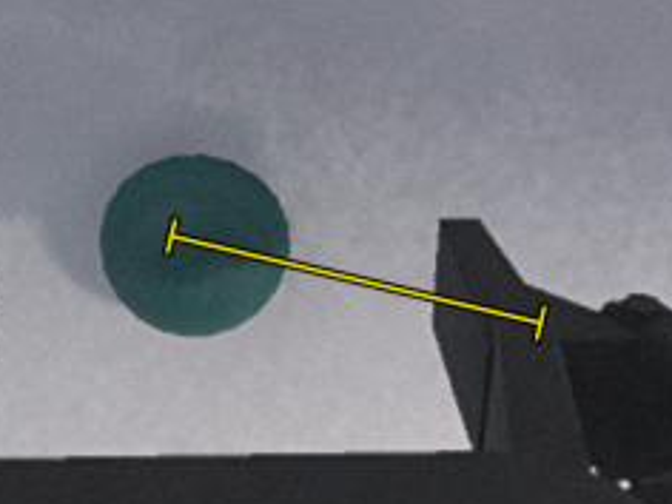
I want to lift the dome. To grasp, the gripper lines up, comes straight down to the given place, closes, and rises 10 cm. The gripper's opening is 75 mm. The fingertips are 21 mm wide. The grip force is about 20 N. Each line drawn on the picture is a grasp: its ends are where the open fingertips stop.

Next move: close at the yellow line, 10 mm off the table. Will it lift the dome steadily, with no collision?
No.
